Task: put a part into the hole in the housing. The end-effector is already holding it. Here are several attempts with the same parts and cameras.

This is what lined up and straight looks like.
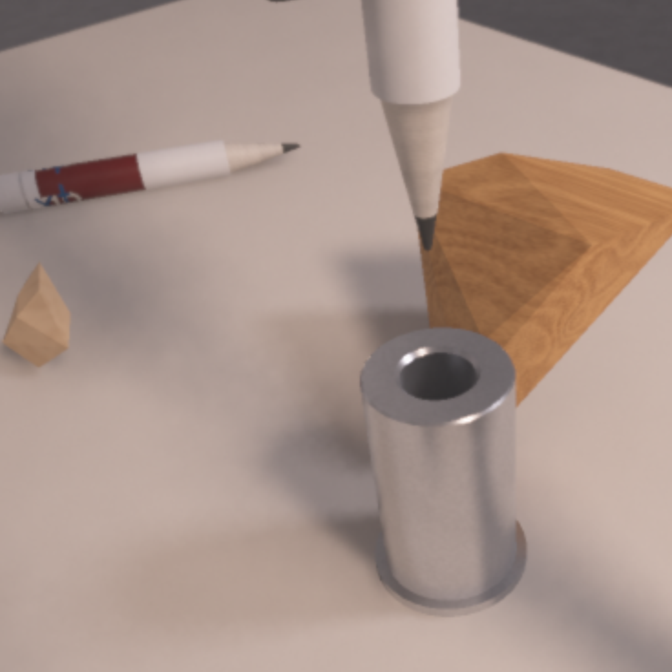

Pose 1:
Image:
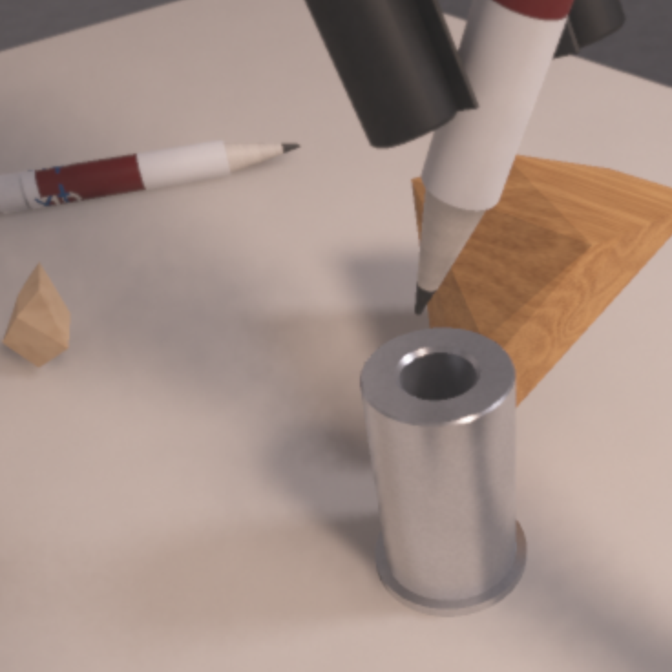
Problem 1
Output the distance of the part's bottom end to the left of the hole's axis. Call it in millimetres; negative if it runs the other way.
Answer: 2.3
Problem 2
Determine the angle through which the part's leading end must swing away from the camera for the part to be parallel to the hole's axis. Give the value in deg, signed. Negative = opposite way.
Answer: -6
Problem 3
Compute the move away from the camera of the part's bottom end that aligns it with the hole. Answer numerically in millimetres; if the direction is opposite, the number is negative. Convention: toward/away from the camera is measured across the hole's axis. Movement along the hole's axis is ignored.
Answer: -4.1
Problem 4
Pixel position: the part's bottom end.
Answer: (417, 312)
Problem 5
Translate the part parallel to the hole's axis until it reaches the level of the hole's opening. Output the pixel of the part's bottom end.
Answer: (421, 358)
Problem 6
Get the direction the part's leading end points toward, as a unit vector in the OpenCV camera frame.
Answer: [-0.29, 0.66, 0.69]

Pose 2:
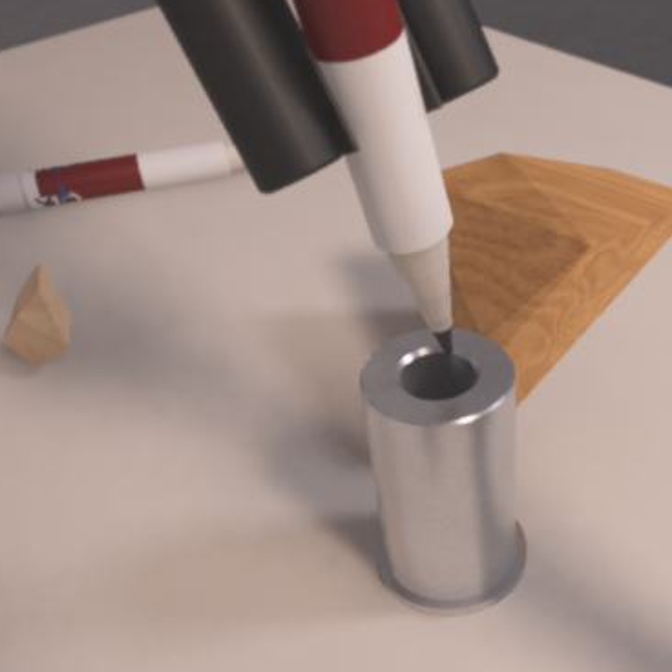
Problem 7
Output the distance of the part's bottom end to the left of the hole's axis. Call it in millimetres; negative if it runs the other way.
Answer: -2.1
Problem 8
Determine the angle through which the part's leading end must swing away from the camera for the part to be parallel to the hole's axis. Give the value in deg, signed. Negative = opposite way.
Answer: -4
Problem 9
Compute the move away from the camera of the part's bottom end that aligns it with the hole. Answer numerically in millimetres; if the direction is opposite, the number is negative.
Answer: 1.8
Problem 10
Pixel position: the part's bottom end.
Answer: (449, 353)
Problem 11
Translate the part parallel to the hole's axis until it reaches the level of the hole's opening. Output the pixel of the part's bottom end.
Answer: (450, 378)
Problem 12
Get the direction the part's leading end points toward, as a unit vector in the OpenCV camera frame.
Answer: [0.20, 0.67, 0.72]

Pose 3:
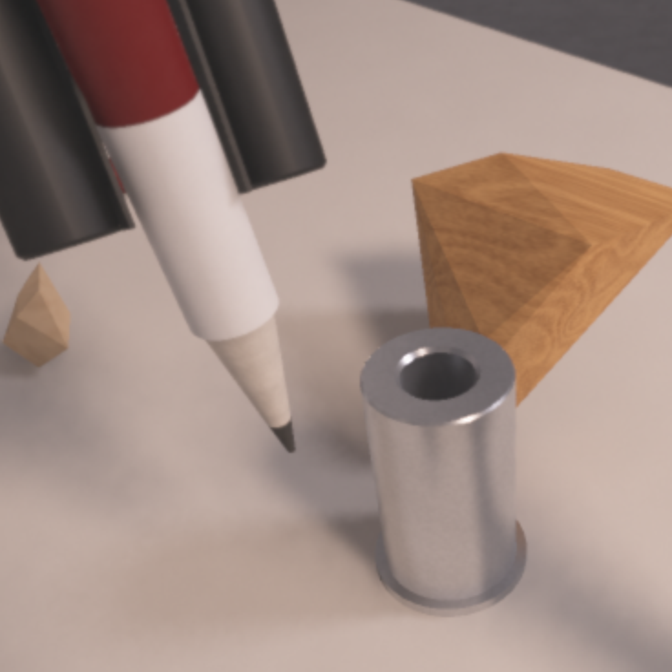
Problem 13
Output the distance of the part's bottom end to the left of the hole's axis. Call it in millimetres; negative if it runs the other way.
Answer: 23.3
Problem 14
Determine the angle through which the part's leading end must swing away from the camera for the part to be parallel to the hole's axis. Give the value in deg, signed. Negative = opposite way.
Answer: 2
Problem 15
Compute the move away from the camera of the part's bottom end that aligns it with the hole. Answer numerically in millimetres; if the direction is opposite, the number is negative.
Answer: 18.4
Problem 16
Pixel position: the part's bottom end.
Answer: (291, 450)
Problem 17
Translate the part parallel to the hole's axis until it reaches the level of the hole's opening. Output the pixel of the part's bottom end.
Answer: (296, 472)
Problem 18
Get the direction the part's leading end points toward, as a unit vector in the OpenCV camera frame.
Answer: [0.18, 0.74, 0.65]

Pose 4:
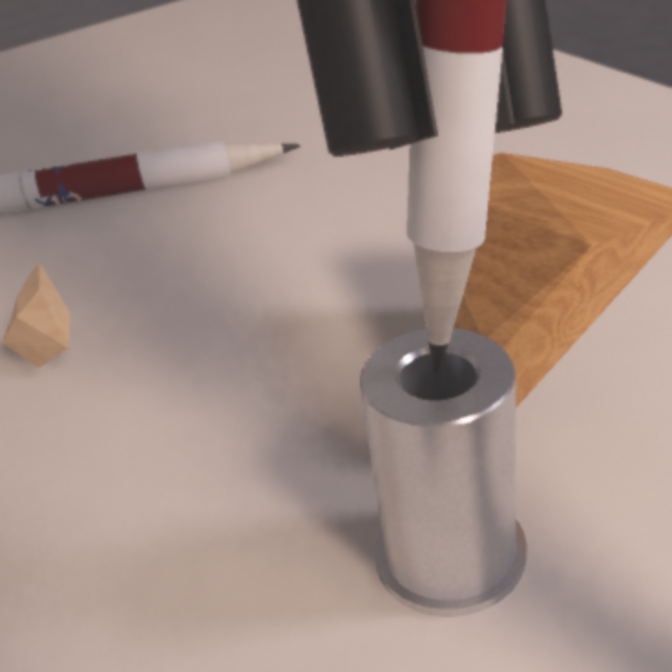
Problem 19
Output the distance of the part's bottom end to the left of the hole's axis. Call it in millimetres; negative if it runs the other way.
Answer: 0.1
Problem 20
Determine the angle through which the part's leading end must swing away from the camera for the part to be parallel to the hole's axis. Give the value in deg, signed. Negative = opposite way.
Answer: 5
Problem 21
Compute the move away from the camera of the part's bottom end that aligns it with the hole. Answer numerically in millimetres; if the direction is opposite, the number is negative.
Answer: -0.1
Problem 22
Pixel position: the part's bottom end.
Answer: (436, 371)
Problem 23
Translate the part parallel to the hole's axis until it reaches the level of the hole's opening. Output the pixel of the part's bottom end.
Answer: (436, 372)
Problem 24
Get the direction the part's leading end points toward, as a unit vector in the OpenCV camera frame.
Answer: [-0.08, 0.80, 0.59]

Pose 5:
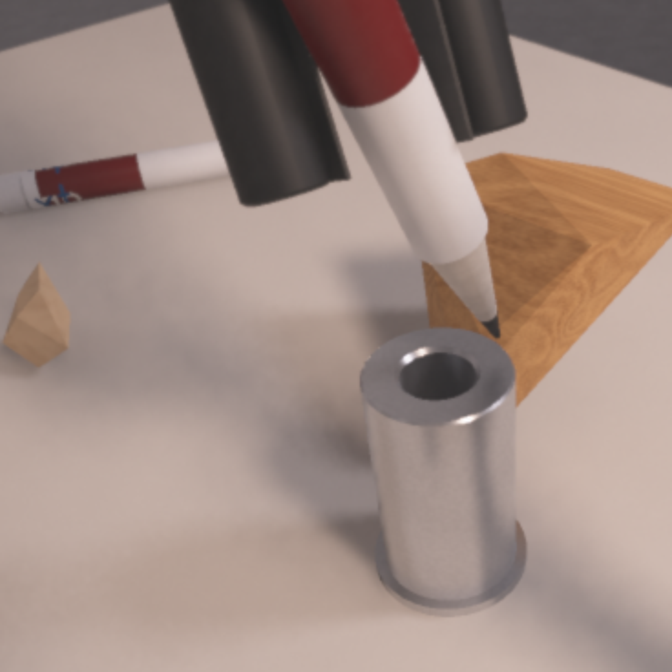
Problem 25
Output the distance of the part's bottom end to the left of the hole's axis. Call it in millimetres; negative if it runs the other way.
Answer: -10.0
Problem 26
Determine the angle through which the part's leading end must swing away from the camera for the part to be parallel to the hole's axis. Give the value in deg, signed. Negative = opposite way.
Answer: -13
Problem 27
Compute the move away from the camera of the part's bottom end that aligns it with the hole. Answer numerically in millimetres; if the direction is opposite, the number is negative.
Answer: -4.3
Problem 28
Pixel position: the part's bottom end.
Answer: (497, 336)
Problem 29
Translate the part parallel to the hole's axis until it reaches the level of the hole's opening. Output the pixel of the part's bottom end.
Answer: (497, 353)
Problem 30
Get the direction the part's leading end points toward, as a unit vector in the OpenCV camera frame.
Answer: [0.31, 0.54, 0.78]

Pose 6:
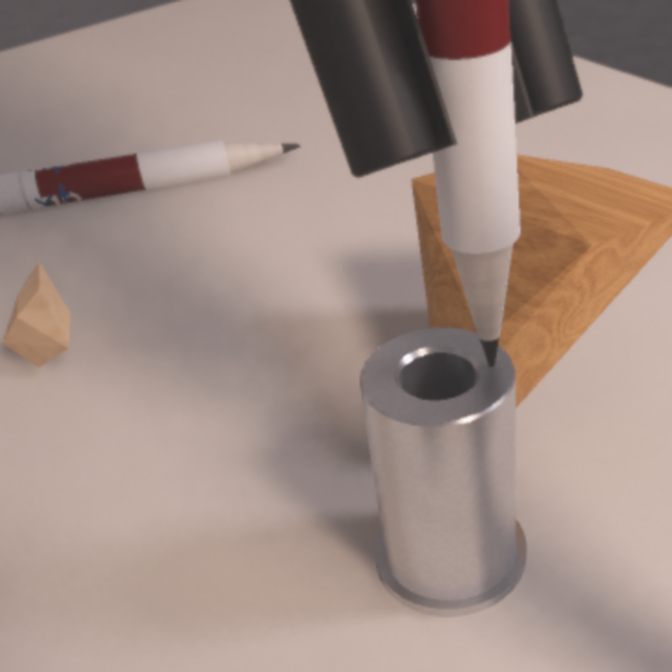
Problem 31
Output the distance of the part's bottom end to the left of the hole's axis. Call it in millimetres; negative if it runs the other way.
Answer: -8.8
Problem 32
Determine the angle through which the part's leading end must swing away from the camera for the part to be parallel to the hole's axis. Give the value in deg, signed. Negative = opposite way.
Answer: 2
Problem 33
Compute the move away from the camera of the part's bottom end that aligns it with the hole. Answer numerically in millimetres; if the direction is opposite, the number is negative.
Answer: -1.1
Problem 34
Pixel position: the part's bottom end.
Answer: (491, 364)
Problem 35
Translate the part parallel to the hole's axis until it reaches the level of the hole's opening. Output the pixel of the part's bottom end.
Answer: (491, 365)
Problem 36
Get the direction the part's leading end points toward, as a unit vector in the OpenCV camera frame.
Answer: [0.08, 0.76, 0.65]

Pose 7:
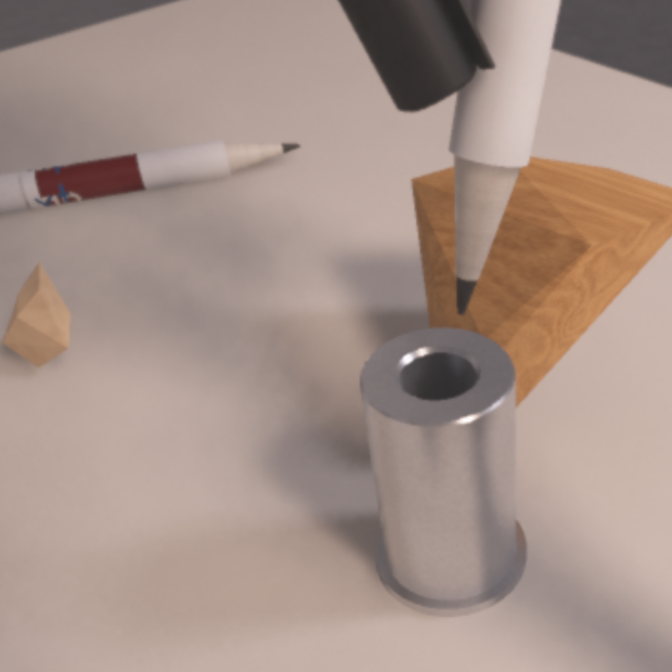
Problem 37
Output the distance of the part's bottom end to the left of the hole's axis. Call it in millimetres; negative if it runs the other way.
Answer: -4.3
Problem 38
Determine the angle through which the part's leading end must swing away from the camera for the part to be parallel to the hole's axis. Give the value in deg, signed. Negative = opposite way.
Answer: 14
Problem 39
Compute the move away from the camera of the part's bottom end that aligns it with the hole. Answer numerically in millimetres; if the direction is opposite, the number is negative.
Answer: 0.5
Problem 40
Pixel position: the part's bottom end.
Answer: (460, 313)
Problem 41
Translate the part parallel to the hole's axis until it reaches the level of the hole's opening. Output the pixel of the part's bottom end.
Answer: (463, 372)
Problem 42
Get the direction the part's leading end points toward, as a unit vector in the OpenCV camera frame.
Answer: [-0.17, 0.88, 0.45]
